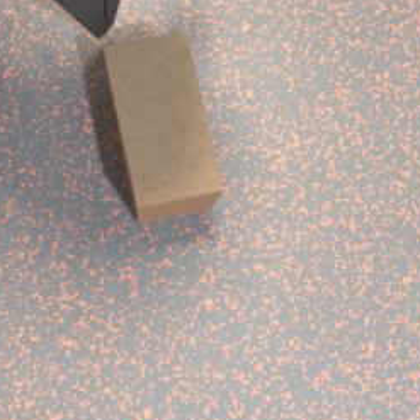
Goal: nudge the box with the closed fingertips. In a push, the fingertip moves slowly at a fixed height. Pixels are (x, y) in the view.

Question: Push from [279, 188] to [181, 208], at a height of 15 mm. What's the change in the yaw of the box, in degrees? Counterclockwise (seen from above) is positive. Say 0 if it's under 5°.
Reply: -27
